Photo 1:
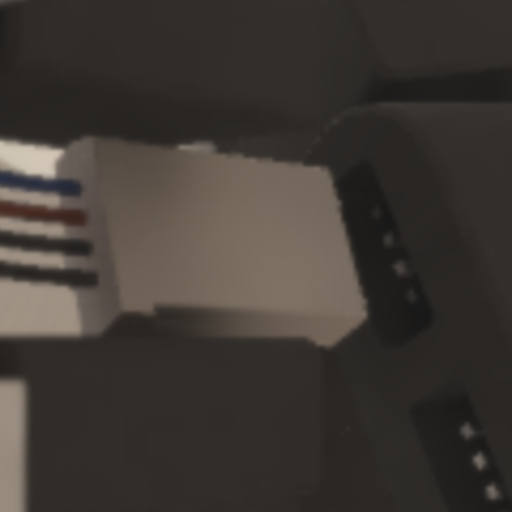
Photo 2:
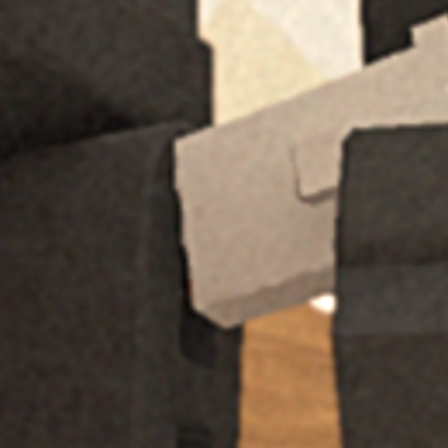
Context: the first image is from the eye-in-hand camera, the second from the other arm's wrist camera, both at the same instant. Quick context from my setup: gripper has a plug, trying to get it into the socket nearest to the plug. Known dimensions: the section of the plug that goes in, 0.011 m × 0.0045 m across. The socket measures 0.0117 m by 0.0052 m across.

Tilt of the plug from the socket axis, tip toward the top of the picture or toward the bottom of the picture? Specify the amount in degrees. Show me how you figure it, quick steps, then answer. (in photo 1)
Tip at [331, 257]
10 mm back along its center line: [198, 244]
If it were straight, that would be at [206, 268]
The difference has a component of 24.9 px toward the top of the picture
At about 16.58 px/mm, that's 24.9 / 16.58 = 1.5 mm
Its rear end leans asin(1.5 / 10) = 9° that way, so its tip points toward the bottom of the picture
Answer: 9 degrees down
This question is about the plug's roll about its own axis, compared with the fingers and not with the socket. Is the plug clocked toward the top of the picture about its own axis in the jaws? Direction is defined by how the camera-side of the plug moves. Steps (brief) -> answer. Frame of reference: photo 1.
Across its tip, its midline runs from [313, 184] to [351, 334]
Square in the fingers, that would run from [334, 172] to [328, 342]
So it's rolled about 26° toward the top of the picture
Answer: yes
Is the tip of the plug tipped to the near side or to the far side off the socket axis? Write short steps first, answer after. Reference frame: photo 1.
Tip at [331, 257]
10 mm back along its center line: [198, 244]
If it were straight, that would be at [206, 268]
The difference has a component of 7.9 px to the far side
At about 9.69 px/mm, that's 7.9 / 9.69 = 0.8 mm
Its rear end leans asin(0.8 / 10) = 5° that way, so its tip points to the near side
Answer: near side
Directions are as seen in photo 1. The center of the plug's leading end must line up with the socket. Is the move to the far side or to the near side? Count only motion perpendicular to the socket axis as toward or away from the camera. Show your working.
Photo 1: tip at [331, 257], socket at [376, 255]
Photo 2: tip at [197, 237], socket at [200, 275]
Let g be the gap along the axis, d the offset away from photo 1's camera, and s the offset downward in photo 1
s ≈ -0.2 mm
In photo 1 it looks 2.9 mm out along the axis: 0.73 g + 0.68 d = 2.9
In photo 2 it looks 0.1 mm out along the axis: 0.91 g - 0.3 d - 0.3 s = 0.1
Solving: g = 1.1 mm, d = 3.1 mm
Answer: near side
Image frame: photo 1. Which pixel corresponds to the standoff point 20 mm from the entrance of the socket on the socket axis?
[107, 280]
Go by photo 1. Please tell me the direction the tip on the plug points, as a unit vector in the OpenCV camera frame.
[0.84, 0.06, 0.54]
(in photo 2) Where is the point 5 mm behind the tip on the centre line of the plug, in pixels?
[270, 211]
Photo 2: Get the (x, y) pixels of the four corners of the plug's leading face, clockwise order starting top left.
[170, 140], [202, 169], [223, 330], [191, 310]
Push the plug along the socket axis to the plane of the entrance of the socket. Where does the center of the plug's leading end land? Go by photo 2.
[182, 239]
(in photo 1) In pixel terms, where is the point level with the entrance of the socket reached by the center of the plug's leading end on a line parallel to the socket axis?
[344, 256]
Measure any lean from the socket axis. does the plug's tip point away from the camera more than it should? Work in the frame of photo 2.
no
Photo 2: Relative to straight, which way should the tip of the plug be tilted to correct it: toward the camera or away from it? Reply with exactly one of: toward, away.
away
